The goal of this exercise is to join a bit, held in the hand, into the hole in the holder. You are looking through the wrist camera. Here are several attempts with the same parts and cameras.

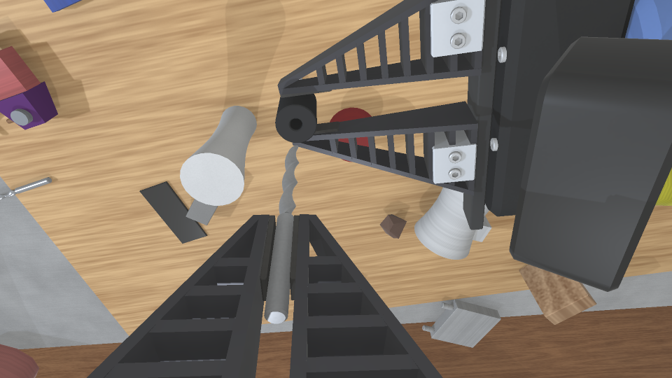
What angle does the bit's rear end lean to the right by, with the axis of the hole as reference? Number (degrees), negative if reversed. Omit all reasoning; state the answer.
0
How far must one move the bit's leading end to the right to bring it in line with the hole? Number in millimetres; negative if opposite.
+0.2
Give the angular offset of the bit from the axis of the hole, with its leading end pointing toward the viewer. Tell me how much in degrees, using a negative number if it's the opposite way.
+1
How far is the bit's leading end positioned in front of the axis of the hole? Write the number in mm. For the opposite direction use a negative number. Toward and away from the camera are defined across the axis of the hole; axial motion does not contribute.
+1.5
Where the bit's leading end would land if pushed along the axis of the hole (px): (296, 121)
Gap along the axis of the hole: 23.5 mm

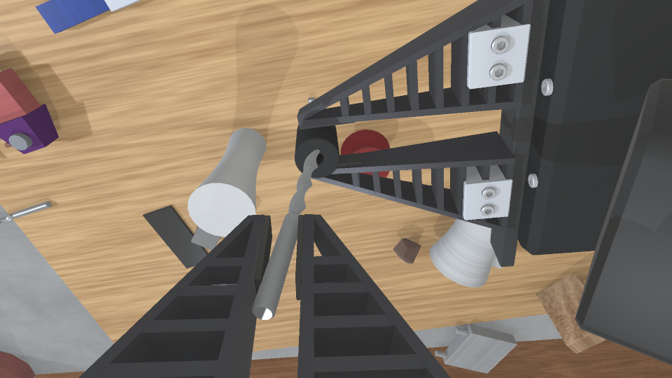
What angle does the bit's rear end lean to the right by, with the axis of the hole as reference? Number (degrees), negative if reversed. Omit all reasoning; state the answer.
-9
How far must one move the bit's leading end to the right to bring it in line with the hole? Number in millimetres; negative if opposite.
+0.9
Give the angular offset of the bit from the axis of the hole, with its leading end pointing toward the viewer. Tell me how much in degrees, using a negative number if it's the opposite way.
0
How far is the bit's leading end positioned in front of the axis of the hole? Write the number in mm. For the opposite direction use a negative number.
+5.3
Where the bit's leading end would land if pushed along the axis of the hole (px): (314, 145)
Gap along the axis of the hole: 6.1 mm
